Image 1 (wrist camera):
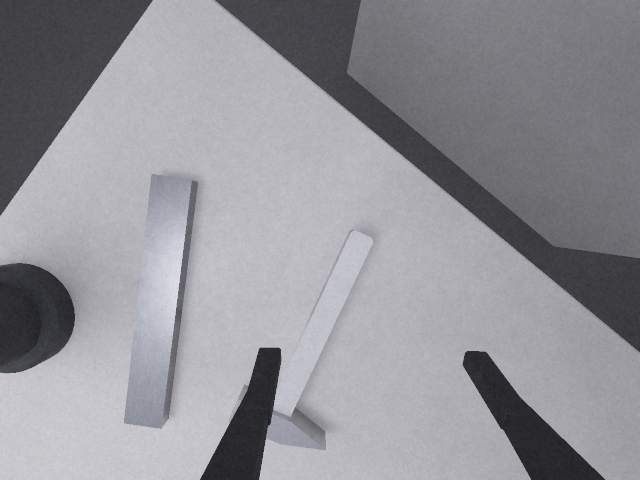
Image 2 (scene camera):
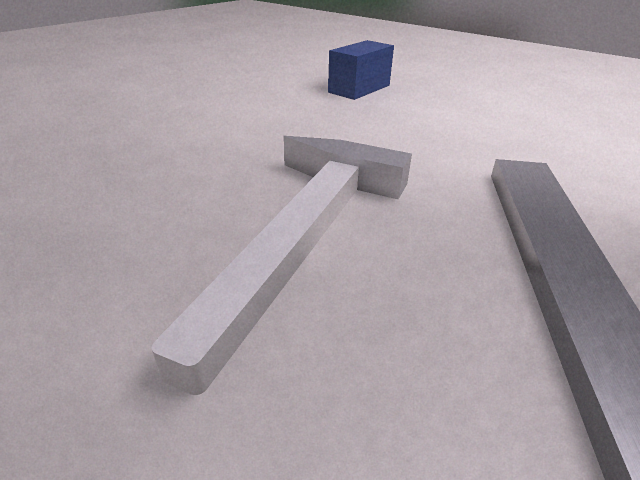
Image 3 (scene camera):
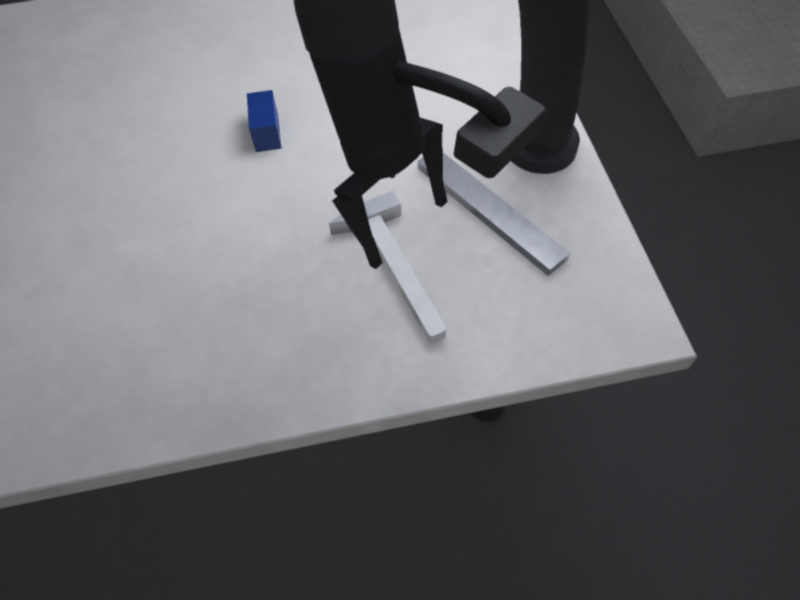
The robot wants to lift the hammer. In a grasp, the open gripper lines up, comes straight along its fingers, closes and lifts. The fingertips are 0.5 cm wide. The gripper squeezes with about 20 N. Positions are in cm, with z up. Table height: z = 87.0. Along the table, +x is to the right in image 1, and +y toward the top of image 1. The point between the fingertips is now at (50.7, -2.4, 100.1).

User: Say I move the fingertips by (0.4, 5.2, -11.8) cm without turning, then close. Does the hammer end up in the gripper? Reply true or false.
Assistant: false
